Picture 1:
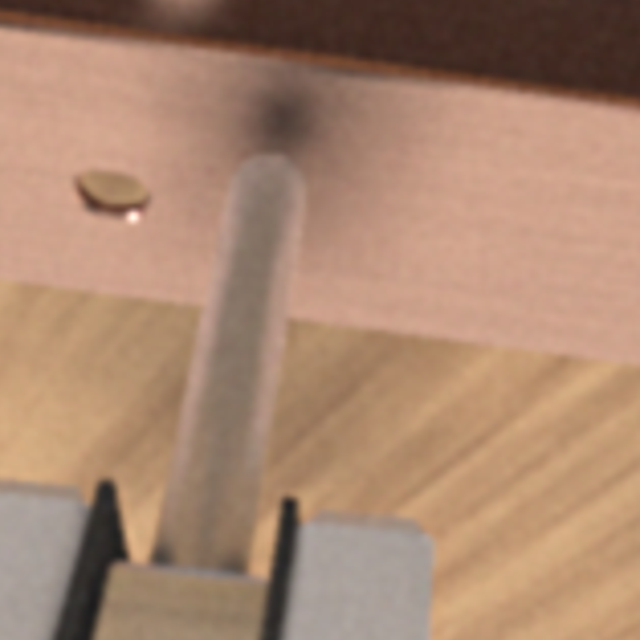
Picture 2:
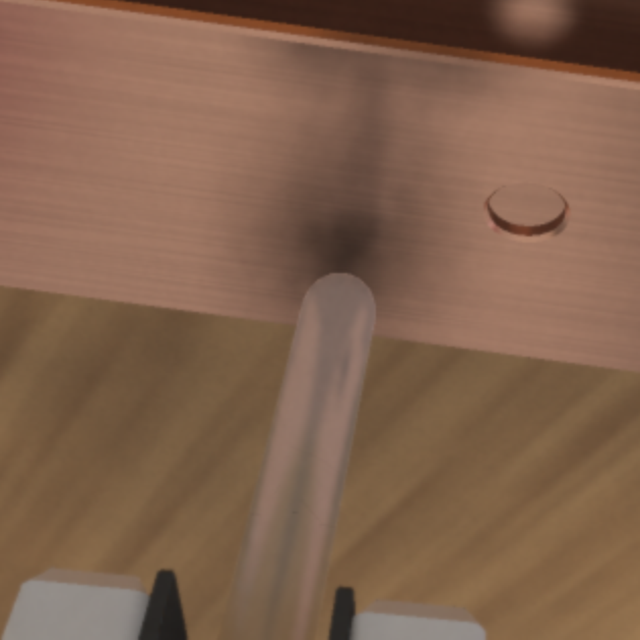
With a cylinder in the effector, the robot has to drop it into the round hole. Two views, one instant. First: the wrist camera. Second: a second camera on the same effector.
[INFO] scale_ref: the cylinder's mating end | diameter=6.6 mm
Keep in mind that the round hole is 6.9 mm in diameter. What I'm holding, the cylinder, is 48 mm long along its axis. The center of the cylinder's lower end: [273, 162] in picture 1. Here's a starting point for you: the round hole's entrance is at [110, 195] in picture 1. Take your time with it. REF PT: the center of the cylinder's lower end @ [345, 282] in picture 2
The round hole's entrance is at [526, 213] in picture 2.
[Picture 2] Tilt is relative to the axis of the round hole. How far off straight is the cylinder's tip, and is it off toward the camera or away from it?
2°, away from the camera
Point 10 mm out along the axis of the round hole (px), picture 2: [523, 311]
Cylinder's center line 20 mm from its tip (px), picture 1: [231, 391]

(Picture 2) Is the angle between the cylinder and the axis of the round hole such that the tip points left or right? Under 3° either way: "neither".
neither

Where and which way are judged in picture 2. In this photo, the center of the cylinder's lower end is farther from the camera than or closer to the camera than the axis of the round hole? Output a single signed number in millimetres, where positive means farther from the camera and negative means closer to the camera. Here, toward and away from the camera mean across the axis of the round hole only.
9.8

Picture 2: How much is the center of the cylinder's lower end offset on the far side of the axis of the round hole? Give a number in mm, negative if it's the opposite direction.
9.8
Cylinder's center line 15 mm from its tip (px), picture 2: [311, 435]
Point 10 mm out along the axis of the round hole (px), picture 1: [77, 292]
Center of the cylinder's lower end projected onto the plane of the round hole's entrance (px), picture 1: [277, 145]
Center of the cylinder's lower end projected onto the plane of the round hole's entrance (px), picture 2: [348, 265]

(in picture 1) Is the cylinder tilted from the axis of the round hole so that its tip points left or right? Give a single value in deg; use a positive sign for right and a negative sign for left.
-1

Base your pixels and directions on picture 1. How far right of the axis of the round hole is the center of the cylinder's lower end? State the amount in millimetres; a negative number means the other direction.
13.2

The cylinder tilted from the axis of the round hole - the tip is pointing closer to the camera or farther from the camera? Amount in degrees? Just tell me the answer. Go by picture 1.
2° closer

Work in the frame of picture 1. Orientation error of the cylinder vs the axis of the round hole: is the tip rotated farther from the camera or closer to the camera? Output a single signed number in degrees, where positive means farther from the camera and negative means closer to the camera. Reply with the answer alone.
-2
